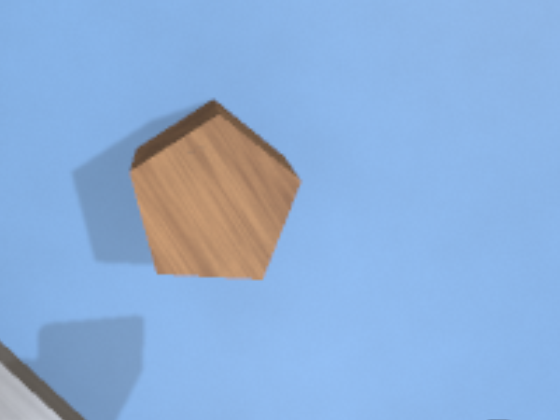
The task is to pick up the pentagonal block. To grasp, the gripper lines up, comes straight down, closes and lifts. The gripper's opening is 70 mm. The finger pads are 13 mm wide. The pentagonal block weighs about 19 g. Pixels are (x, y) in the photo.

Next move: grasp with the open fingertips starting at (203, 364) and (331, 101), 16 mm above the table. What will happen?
It's held firmly, and lifts cleanly.
